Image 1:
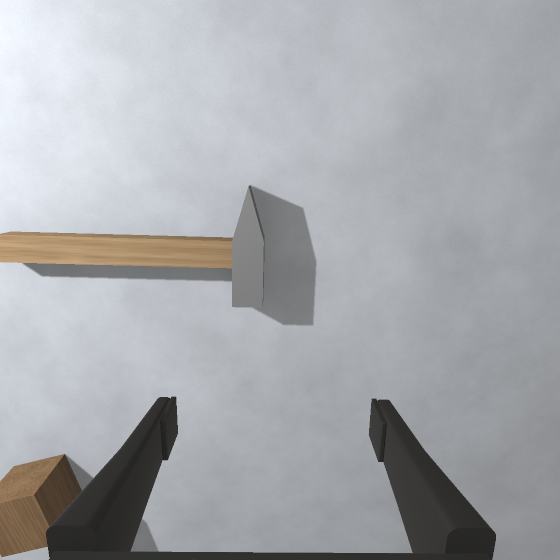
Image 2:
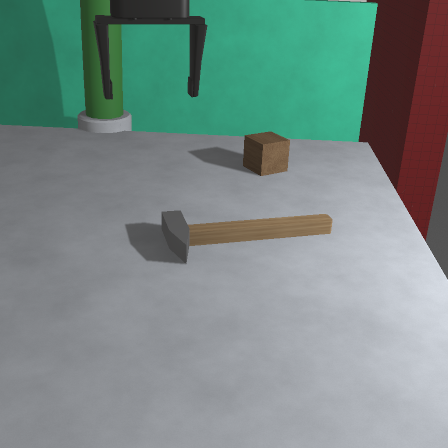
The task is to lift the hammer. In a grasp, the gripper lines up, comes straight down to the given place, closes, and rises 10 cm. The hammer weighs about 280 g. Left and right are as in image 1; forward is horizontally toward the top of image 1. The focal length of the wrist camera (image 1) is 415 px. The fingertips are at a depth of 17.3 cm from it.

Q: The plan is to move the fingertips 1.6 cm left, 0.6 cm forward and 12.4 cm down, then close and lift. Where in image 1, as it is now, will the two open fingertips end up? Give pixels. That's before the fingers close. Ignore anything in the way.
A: (195, 307) and (309, 309)

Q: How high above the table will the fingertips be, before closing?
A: 2.7 cm

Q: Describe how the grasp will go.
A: The fingers miss it, and close on air.
